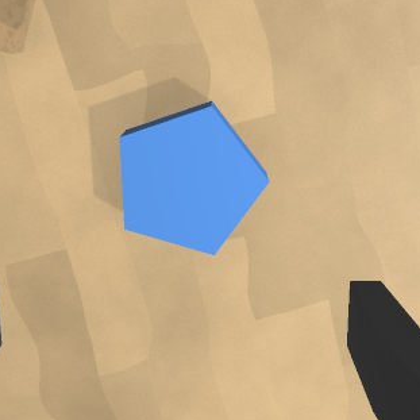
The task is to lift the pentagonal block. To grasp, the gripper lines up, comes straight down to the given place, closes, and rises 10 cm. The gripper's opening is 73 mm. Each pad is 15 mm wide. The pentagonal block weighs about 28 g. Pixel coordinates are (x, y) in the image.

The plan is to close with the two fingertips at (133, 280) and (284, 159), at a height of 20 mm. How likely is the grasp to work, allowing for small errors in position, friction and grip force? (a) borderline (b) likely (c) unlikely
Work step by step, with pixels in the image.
Way in: clear.
Between the pads: nothing. They close 7 mm short of it.
Answer: c
